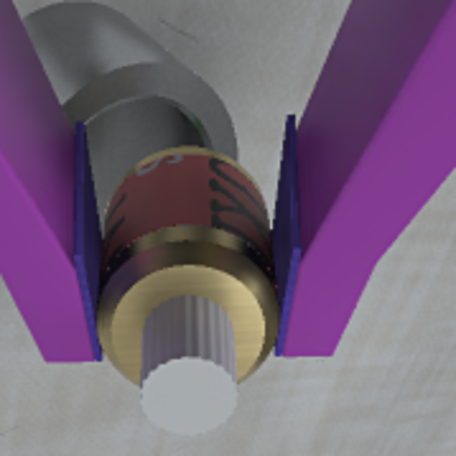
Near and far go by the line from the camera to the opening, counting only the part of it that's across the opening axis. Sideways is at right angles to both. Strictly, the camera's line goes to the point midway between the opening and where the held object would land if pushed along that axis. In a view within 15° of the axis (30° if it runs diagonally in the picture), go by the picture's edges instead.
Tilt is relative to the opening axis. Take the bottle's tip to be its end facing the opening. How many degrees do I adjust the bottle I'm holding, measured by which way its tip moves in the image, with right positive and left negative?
-21°
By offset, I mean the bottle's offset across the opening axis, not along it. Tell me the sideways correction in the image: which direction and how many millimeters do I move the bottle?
Left, 3.2 mm
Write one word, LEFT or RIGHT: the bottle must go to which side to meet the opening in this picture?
LEFT
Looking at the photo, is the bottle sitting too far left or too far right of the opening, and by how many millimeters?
Too far right, 3.2 mm
